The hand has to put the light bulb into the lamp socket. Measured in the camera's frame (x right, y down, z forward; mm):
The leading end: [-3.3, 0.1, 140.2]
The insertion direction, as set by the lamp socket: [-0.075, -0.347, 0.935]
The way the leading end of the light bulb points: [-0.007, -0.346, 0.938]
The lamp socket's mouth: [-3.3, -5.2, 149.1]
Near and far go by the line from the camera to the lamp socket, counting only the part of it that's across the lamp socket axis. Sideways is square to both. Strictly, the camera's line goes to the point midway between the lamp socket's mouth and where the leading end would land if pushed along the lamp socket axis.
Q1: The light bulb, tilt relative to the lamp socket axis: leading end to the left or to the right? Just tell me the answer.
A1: Right
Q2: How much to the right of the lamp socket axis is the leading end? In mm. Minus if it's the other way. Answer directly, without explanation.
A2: -1.0
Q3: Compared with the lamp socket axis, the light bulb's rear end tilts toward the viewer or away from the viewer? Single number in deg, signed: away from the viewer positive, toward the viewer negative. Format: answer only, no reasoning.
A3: -0.7
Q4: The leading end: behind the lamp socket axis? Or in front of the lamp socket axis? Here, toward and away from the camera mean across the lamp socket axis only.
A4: Behind
